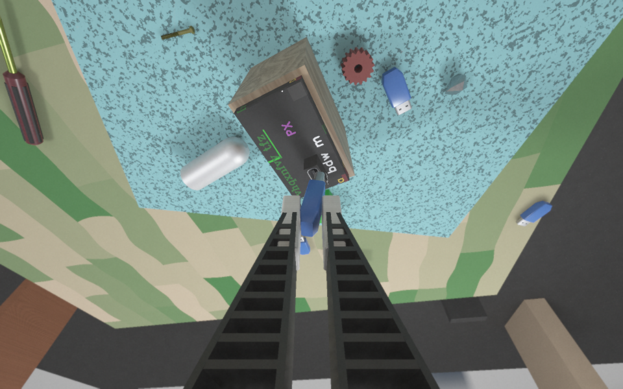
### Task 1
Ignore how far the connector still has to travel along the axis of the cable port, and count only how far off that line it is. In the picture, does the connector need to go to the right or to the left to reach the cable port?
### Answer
It needs to go to the left.

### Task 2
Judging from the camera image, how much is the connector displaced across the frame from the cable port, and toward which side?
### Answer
2.3 mm toward the right

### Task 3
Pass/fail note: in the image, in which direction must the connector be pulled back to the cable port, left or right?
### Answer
Left

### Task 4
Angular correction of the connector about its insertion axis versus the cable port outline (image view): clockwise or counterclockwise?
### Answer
counterclockwise

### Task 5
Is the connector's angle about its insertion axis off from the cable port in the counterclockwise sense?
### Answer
No.

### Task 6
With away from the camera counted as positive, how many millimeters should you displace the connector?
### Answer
3.1 mm

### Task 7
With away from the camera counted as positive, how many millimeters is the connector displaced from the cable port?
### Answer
-3.1 mm

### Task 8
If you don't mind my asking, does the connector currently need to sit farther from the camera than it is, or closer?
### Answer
farther

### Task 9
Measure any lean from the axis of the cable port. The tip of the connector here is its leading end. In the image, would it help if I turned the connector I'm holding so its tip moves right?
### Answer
No
